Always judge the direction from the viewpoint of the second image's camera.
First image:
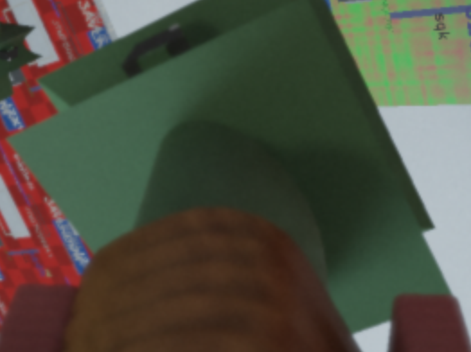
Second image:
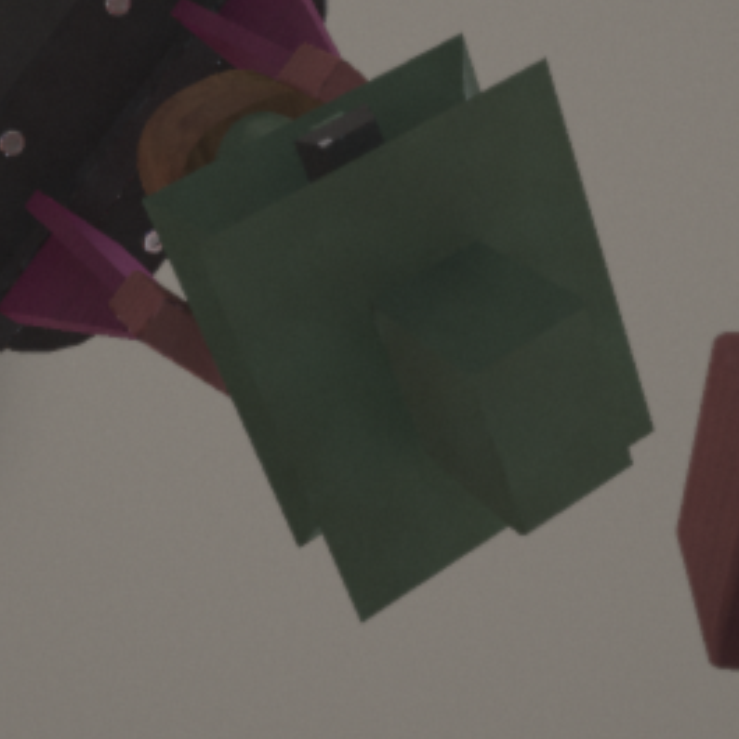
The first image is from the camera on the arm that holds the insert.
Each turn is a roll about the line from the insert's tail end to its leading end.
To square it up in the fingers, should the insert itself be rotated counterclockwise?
yes
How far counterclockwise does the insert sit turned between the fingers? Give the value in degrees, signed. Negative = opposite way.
-28
